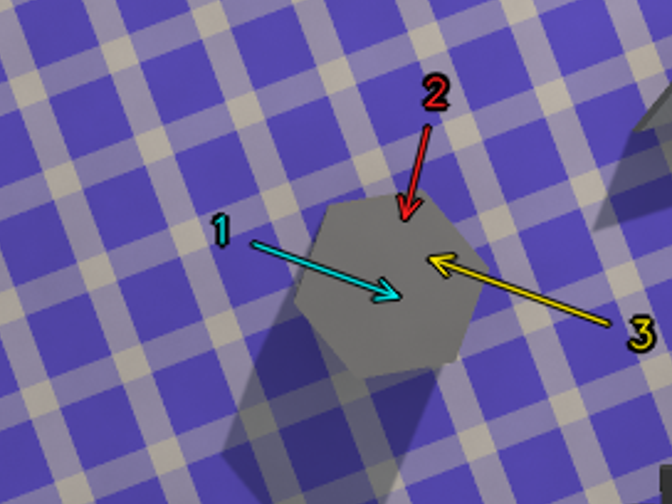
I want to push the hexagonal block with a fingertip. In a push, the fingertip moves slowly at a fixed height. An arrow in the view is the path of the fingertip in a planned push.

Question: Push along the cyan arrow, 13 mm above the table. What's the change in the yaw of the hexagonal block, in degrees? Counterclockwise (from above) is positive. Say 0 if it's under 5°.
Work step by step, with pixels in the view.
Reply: The push goes from (253, 244) to (396, 296).
In the view, it goes mostly right.
The center of mass is at (390, 281).
The push's line passes below the center of mass.
Pushing right, below the center of mass, turns it counterclockwise.
Answer: 24
